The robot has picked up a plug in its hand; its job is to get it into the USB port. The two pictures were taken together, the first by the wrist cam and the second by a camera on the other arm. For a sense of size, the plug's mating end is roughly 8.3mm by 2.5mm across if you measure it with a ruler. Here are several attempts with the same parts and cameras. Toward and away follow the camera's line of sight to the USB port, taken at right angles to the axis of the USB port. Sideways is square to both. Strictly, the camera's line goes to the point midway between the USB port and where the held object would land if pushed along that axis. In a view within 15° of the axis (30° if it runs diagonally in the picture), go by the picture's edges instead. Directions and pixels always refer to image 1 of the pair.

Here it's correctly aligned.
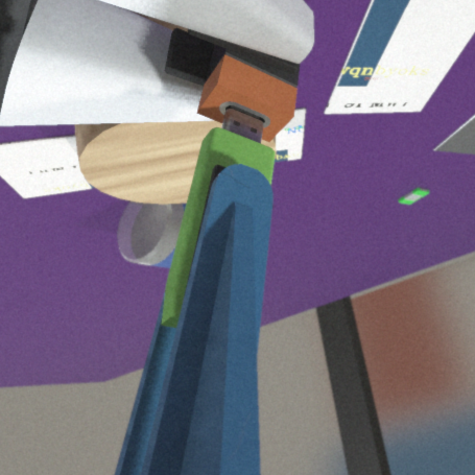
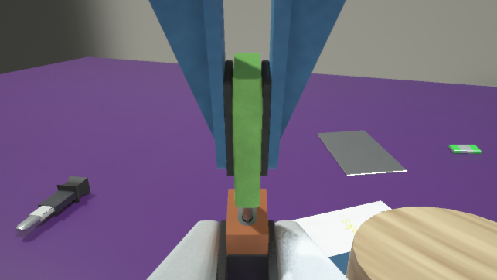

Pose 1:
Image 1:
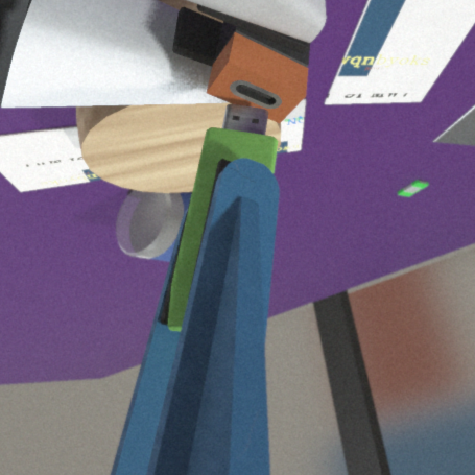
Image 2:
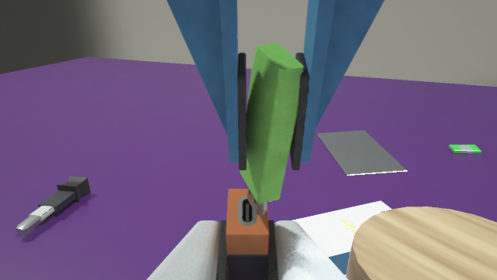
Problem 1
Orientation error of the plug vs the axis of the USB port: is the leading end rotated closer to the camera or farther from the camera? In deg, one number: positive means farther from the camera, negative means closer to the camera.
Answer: -6
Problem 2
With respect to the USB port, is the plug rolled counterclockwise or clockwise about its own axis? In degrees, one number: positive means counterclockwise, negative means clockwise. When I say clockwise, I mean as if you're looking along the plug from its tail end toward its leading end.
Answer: +22
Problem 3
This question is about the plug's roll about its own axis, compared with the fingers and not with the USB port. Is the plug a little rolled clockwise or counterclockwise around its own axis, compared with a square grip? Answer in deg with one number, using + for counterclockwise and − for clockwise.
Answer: +22
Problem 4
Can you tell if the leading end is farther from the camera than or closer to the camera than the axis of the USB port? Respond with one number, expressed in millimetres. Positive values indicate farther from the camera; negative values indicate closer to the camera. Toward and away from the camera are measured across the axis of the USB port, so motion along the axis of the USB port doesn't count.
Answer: +2
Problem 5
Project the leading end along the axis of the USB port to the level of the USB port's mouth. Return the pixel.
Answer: (249, 99)

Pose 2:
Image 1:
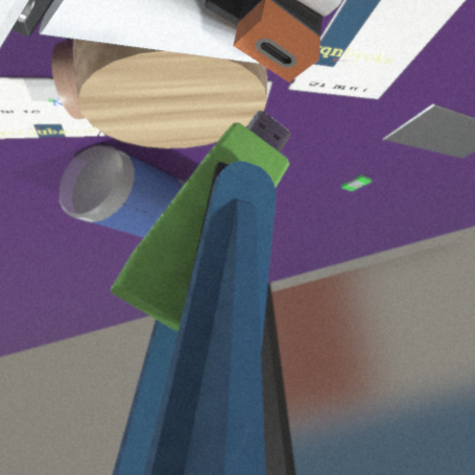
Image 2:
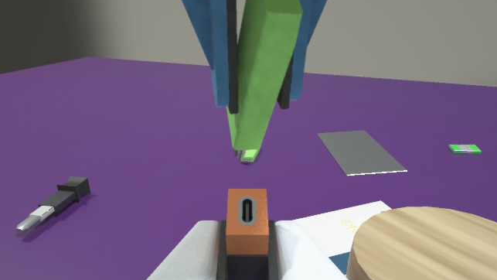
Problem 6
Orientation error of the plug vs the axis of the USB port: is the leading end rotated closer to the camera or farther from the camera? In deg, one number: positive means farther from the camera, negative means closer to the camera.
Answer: +1
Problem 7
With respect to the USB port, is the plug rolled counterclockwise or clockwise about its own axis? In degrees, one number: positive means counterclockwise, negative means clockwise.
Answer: +10
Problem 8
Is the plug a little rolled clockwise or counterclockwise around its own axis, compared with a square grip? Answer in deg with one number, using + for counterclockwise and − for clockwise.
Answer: -1
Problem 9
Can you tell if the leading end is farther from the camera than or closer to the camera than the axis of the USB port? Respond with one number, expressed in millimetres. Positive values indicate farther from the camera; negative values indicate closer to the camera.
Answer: -2
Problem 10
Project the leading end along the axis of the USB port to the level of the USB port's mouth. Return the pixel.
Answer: (284, 49)

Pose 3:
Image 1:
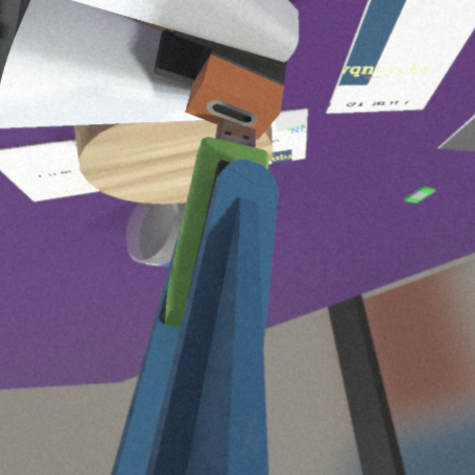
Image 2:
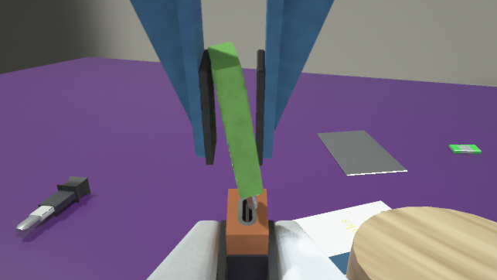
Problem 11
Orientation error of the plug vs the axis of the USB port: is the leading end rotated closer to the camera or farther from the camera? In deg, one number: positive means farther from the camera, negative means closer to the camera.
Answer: +8
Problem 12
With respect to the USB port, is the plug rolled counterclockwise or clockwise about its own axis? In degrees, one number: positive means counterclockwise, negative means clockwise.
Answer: +10
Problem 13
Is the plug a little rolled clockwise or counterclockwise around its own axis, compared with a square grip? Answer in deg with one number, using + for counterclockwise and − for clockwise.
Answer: +12
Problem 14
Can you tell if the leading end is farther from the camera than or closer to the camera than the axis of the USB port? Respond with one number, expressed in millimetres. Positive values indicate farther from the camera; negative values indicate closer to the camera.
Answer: +2
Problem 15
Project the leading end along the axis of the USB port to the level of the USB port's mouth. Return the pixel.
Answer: (239, 119)

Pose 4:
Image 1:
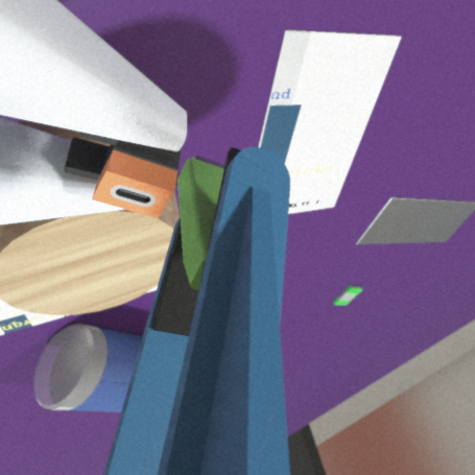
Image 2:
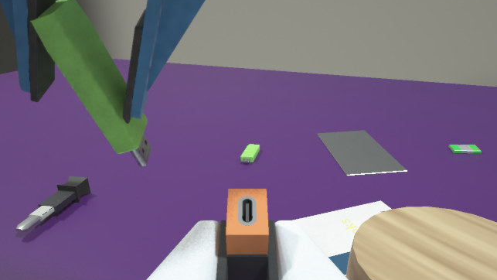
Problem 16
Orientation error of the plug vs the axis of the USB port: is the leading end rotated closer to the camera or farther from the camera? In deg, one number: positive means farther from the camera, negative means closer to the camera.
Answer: +18
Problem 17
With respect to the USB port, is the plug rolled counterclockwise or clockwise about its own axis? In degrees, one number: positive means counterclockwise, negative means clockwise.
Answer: 0
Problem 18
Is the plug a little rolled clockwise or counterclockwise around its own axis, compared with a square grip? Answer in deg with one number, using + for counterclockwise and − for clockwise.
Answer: 0
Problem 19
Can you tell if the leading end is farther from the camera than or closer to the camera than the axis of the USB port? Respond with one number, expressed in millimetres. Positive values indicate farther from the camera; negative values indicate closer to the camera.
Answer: -24
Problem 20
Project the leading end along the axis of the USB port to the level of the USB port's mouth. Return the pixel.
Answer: (213, 133)
